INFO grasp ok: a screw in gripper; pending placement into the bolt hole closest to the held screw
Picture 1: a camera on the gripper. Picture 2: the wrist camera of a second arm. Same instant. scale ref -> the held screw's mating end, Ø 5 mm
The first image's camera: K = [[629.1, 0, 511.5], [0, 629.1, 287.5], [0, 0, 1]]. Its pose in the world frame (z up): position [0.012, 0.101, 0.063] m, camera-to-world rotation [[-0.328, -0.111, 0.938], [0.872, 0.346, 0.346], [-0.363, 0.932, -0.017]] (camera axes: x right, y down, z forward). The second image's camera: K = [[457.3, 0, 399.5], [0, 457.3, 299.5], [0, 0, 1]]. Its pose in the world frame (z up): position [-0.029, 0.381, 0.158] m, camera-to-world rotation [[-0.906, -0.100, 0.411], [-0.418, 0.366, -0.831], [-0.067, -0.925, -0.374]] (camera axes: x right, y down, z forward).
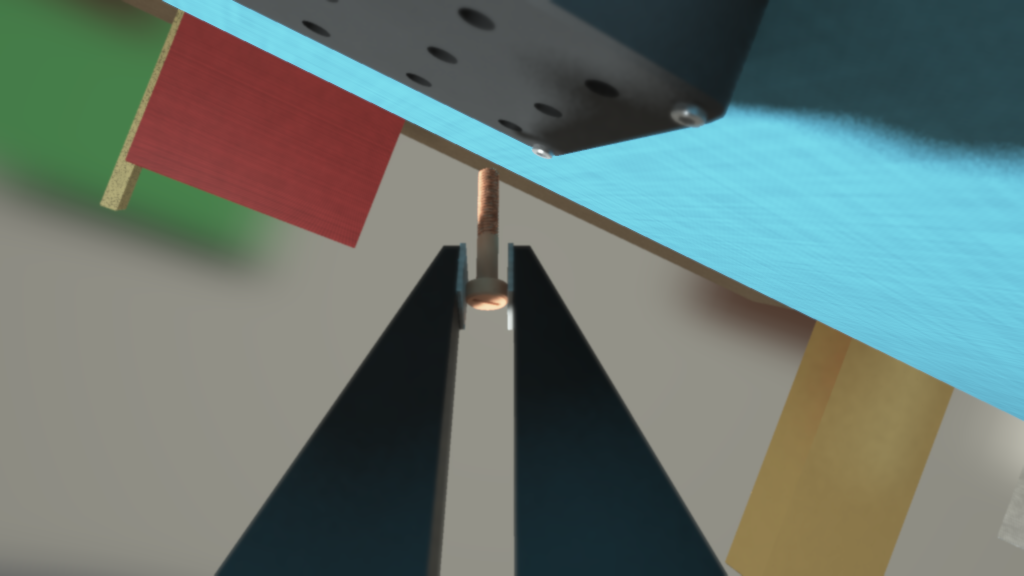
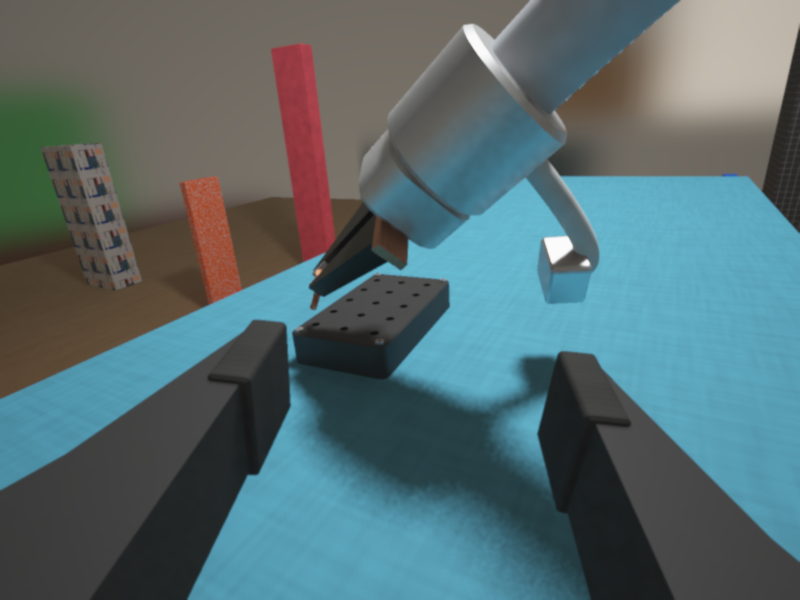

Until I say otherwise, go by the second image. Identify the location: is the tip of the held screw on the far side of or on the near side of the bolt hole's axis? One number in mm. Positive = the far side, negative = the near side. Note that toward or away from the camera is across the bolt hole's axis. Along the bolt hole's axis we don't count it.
1
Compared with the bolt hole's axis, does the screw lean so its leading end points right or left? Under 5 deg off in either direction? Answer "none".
left
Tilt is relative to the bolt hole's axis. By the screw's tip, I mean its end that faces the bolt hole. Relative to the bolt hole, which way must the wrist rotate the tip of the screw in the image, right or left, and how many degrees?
Right, 16 degrees
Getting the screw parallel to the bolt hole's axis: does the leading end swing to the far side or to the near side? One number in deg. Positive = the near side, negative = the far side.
27
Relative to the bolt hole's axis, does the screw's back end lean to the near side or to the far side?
near side
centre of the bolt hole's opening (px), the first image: x=510, y=125
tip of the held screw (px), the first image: x=489, y=173
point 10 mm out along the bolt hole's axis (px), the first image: x=495, y=164
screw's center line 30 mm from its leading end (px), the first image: x=486, y=286
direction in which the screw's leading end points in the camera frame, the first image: [0.00, -0.91, 0.41]
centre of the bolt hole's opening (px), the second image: x=315, y=324
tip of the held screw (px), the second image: x=313, y=307
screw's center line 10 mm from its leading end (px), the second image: x=316, y=298
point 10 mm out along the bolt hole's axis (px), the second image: x=313, y=311
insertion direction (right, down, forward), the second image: [0.07, 0.93, 0.37]
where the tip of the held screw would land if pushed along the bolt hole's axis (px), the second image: x=315, y=324
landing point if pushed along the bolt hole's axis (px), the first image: x=508, y=124
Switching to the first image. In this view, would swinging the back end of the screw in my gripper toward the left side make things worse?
No
